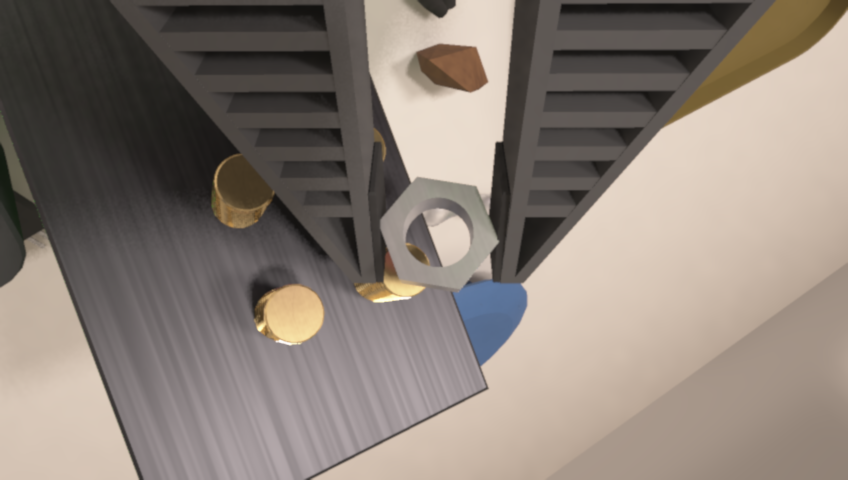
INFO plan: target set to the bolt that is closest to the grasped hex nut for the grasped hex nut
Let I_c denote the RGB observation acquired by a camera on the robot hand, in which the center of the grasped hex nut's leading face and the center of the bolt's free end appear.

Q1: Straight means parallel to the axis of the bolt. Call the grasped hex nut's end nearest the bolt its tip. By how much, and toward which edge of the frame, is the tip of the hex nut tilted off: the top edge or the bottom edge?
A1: 7.0° toward the bottom edge
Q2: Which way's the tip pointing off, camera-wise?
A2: Away from the camera.
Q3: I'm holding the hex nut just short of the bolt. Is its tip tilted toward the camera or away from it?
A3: Away from the camera.
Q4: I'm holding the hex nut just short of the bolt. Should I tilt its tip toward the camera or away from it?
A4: Toward the camera.
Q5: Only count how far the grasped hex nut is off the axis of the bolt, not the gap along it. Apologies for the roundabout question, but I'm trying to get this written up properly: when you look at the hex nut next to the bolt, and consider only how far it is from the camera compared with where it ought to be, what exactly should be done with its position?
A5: Move it closer to the camera
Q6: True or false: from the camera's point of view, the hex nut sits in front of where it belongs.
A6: False
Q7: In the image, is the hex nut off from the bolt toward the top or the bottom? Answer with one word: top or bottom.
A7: top
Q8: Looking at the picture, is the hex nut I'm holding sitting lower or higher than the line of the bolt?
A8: higher
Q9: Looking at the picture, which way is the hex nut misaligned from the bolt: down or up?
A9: Up
